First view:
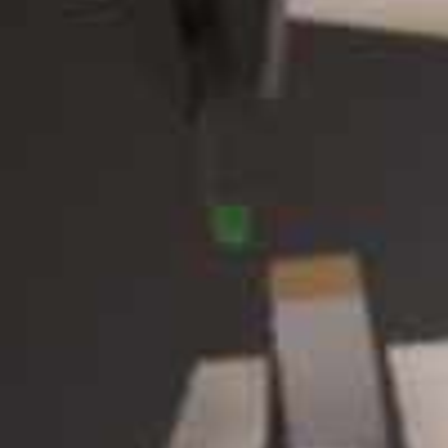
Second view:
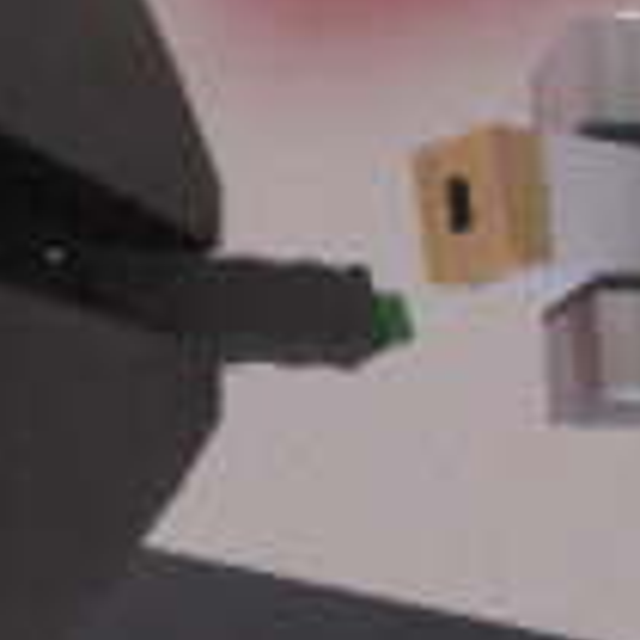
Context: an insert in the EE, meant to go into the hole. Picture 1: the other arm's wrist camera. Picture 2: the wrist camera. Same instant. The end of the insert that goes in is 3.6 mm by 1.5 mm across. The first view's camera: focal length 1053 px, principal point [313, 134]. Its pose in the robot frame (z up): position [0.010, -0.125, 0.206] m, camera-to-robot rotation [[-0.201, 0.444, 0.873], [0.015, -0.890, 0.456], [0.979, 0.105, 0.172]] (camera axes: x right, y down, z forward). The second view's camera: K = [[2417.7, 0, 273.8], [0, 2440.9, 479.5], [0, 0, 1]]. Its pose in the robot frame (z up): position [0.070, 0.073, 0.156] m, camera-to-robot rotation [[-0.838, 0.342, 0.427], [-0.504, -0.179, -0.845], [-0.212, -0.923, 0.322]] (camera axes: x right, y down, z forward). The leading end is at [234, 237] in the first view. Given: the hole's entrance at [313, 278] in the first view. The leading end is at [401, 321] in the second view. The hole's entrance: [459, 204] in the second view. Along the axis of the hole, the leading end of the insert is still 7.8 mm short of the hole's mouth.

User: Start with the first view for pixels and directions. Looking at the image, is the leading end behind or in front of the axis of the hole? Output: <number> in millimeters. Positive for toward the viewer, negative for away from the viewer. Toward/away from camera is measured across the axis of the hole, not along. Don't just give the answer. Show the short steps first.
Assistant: The first view: leading end at [234, 237], hole at [313, 278]
The second view: leading end at [401, 321], hole at [459, 204]
Let g be the gap along the axis, d the offset away from the first view's camera, and s the offset to the right in the first view
s ≈ -9.1 mm
In the first view it looks 6.5 mm out along the axis: 0.82 g - 0.57 d - 0.02 s = 6.5
In the second view it looks 3.0 mm out along the axis: 0.65 g + 0.72 d + 0.24 s = 3.0
Solving: g = 7.8 mm, d = 0.2 mm
Answer: -0.2
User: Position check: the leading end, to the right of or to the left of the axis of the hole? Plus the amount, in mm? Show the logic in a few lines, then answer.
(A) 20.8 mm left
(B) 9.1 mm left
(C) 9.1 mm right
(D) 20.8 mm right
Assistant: Leading end at [234, 237], hole at [313, 278]
Gap along the axis ≈ 7.8 mm
Pushed straight in, it lands at [238, 288]
Its miss has a component of 75.3 px to the left
Scale that way ≈ 8.29 px/mm
Offset = 75.3 / 8.29 = 9.1 mm
Answer: B
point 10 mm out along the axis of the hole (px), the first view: [303, 214]
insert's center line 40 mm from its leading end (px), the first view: [215, 27]
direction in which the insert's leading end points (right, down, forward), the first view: [0.12, 0.73, -0.67]
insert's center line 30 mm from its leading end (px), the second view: [82, 299]
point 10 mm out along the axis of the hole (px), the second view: [368, 193]
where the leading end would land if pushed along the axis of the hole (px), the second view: [471, 326]
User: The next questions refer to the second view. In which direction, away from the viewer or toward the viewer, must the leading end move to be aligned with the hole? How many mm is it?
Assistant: away, 2.4 mm
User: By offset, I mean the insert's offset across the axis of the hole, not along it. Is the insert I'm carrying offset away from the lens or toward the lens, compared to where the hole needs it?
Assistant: It's offset toward the lens.
